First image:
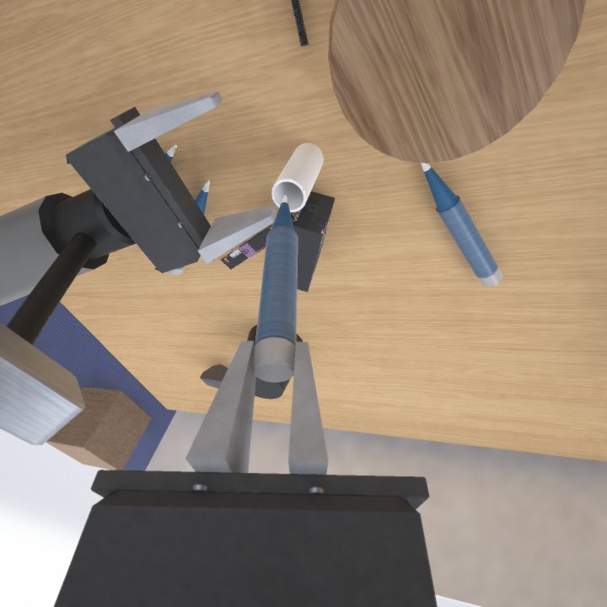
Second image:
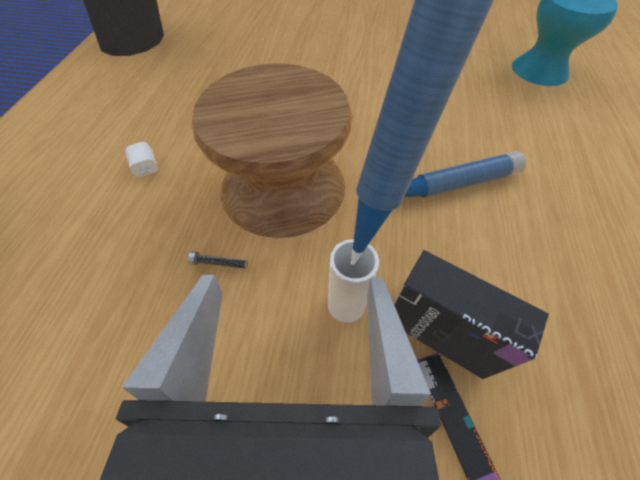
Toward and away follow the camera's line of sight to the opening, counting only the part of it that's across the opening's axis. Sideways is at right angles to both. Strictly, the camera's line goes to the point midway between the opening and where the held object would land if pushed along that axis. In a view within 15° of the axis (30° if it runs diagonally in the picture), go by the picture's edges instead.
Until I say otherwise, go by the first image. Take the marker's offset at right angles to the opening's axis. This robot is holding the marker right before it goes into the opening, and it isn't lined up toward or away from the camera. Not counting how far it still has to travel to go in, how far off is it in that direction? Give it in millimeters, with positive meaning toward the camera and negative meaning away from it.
-1.1 mm

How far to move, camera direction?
1.1 mm toward the camera.

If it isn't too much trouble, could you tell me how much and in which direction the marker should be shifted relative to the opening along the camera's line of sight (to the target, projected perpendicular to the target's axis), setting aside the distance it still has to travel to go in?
1.1 mm toward the camera

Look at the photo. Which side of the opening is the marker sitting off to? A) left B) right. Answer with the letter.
A

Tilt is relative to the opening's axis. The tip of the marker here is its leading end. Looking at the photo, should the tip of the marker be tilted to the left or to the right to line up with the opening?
To the right.
